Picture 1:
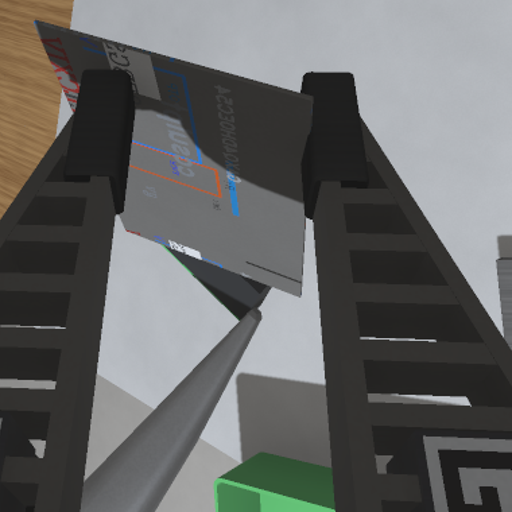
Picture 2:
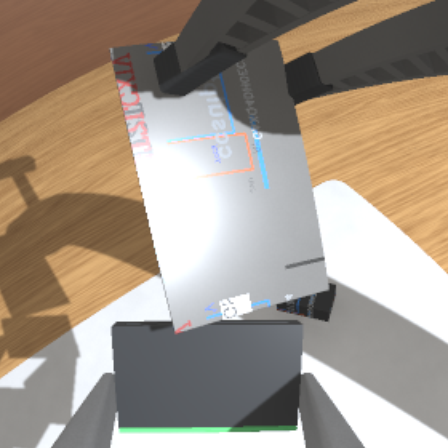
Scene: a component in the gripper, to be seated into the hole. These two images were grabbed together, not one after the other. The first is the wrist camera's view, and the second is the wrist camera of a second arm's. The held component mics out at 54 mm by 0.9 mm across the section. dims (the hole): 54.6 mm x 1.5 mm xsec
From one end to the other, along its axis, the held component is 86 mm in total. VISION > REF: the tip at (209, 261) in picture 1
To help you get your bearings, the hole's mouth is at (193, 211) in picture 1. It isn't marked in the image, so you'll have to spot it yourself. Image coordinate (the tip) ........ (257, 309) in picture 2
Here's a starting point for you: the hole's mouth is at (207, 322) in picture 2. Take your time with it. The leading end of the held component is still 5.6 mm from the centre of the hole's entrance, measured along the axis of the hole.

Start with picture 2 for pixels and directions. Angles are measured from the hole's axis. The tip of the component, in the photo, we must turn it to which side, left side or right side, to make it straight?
left
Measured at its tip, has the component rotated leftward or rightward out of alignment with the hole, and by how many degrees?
Rightward, 11°
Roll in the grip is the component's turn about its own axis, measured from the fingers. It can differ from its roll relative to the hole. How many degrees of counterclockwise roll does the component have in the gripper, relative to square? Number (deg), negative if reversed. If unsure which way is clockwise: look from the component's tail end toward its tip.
-23
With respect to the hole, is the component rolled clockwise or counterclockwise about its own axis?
counterclockwise
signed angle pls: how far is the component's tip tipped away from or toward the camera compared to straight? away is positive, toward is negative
+4°
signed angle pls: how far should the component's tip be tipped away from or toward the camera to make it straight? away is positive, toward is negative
-4°
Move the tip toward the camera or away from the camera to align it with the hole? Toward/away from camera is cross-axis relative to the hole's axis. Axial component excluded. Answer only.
away
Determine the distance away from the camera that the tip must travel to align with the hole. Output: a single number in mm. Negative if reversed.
8.5
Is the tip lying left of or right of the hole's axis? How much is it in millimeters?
right, 16.0 mm
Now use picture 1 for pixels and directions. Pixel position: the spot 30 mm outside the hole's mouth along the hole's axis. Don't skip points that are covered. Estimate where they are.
(201, 166)
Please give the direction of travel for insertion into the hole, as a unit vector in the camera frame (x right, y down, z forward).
[-0.04, 0.42, 0.91]
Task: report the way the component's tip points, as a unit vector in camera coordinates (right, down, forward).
[0.14, 0.51, 0.85]
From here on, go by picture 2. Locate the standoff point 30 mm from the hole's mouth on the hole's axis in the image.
(206, 230)
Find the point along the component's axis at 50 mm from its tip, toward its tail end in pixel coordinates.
(224, 147)
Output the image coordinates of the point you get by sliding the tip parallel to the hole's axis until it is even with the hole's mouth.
(257, 327)
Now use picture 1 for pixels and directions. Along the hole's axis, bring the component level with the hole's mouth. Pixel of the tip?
(208, 267)
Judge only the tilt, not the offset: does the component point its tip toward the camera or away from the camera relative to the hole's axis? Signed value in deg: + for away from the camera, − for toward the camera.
-4
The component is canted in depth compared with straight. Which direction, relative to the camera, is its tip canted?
Toward the camera
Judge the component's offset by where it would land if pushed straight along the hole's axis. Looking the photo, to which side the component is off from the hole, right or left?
Right
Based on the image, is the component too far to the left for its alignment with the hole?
No
